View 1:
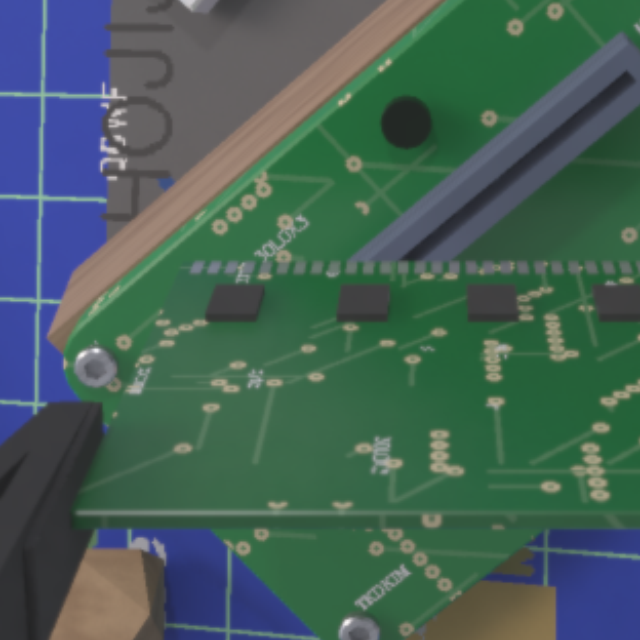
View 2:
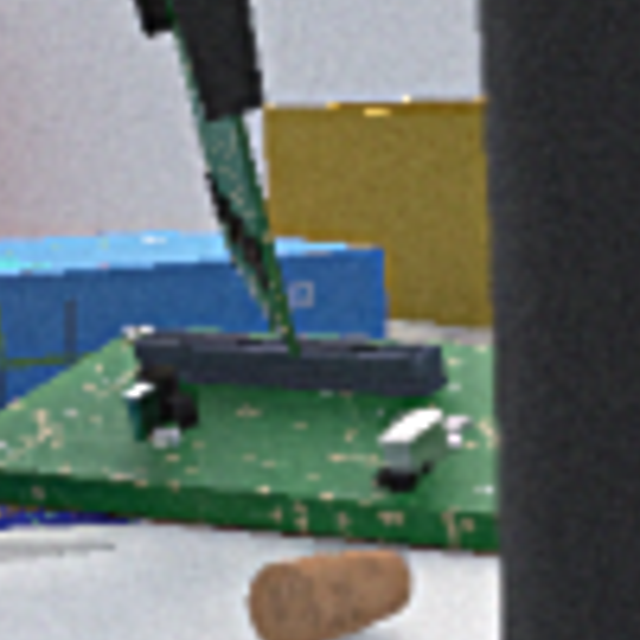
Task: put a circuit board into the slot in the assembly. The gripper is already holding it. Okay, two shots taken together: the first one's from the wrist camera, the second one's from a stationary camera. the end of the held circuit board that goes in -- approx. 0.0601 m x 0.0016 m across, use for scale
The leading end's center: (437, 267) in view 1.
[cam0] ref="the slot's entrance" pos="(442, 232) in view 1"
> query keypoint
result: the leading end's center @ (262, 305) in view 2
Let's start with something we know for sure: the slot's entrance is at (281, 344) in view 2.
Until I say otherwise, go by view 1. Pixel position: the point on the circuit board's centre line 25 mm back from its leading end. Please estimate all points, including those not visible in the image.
(437, 356)
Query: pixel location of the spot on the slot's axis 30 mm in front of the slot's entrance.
(443, 331)
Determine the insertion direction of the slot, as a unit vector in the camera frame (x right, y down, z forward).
[0.00, -0.21, 0.98]
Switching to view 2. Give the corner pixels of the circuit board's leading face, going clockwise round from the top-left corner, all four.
(229, 261), (237, 259), (299, 352), (290, 355)
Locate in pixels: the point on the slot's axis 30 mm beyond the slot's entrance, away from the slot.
(243, 183)
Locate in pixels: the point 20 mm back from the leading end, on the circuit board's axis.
(237, 197)
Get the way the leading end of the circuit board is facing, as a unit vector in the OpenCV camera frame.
[0.21, 0.90, 0.37]
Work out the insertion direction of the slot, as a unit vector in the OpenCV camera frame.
[0.21, 0.90, 0.37]
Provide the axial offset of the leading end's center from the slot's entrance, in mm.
7.7
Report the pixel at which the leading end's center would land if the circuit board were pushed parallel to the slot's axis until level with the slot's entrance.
(272, 345)
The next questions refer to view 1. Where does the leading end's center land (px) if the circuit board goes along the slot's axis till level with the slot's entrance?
(437, 244)
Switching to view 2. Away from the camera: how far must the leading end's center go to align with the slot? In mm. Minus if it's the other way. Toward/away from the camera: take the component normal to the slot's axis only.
-0.5
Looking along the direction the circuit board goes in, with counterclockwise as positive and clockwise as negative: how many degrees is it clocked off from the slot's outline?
-41.2°
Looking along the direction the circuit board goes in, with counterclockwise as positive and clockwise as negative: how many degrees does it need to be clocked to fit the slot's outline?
41.2°
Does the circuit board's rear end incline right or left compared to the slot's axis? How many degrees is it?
0.0°
